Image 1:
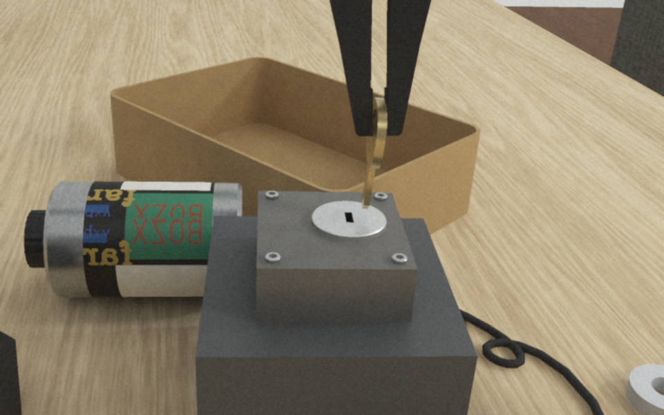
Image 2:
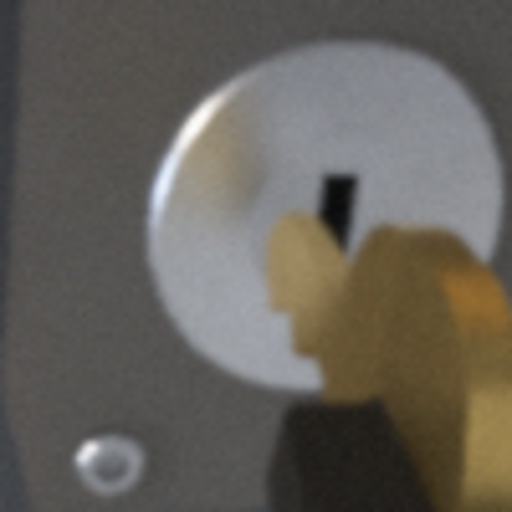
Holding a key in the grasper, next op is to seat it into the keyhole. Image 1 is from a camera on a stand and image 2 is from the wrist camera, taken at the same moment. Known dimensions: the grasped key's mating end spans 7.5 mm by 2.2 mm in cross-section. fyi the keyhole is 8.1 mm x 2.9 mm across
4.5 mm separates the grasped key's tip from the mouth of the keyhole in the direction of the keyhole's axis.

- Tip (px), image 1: (364, 207)
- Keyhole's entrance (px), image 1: (349, 217)
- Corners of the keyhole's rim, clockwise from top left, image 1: (344, 212), (351, 212), (354, 222), (346, 222)
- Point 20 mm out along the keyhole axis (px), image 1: (352, 168)
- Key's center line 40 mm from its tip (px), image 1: (380, 108)
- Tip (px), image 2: (281, 248)
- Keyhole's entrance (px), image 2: (334, 225)
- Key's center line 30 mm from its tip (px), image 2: (406, 450)
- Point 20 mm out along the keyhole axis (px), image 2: (428, 354)
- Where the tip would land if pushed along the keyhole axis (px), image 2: (264, 222)
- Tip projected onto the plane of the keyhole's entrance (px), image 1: (363, 217)
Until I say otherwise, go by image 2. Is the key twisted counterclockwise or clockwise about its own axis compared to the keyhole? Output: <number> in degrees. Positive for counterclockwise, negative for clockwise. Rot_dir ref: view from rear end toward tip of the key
-1
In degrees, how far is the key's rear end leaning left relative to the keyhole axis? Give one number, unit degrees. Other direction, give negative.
3
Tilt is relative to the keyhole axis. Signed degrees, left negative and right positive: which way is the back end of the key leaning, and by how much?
-3°
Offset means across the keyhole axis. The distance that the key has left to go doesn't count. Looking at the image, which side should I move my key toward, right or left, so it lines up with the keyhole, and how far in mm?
Right, 6 mm
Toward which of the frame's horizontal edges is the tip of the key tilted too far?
Toward the bottom edge
